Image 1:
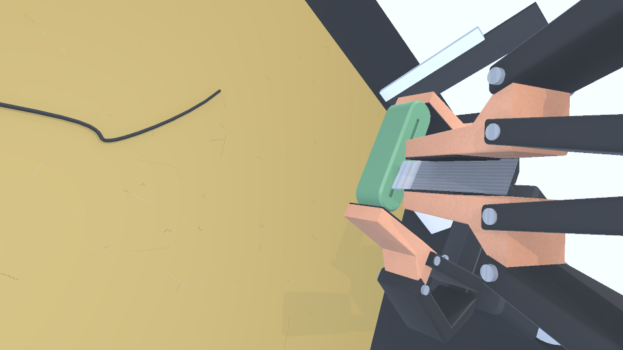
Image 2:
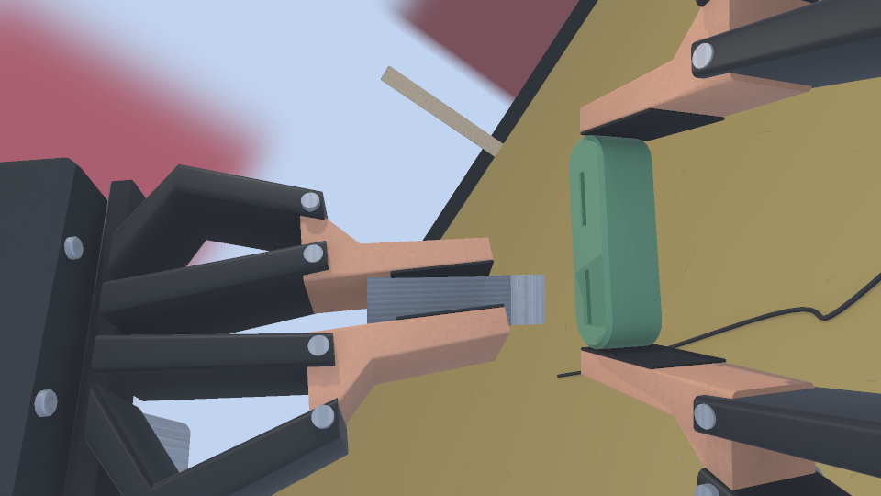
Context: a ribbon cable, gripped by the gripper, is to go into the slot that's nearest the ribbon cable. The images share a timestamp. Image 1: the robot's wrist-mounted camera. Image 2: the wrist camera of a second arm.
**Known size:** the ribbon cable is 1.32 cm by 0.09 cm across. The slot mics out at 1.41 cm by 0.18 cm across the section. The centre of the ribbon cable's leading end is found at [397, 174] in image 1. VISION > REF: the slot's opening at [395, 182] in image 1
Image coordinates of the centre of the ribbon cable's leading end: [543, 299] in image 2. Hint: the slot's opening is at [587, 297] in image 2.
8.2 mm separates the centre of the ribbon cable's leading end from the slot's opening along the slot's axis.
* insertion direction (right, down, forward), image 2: [0.94, 0.00, 0.33]
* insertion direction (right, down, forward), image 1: [-0.56, -0.01, 0.83]
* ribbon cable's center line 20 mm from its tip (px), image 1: [437, 175]
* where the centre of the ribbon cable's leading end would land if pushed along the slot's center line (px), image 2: [570, 298]
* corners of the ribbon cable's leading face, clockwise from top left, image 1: [403, 160], [404, 162], [392, 189], [391, 187]

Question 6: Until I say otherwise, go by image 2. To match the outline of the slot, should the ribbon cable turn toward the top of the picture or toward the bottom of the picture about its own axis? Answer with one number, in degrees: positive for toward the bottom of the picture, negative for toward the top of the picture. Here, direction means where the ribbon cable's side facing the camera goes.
-4

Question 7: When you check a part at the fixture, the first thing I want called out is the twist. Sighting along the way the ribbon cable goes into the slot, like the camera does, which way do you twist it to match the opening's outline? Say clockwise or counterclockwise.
counterclockwise

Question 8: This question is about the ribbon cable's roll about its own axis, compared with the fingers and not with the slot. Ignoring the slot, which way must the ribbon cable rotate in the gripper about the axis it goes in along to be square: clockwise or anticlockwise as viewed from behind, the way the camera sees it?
anticlockwise

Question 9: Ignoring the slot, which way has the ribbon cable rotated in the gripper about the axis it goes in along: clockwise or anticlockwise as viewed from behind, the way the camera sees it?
clockwise
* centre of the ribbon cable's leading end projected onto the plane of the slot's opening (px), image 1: [383, 174]
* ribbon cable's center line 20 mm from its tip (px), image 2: [475, 301]
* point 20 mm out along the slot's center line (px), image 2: [518, 300]

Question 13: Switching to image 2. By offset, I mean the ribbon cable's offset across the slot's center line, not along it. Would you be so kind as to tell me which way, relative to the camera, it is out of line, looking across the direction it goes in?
Away from the camera

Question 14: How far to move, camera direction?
8.3 mm toward the camera.
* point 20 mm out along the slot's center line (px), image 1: [432, 184]
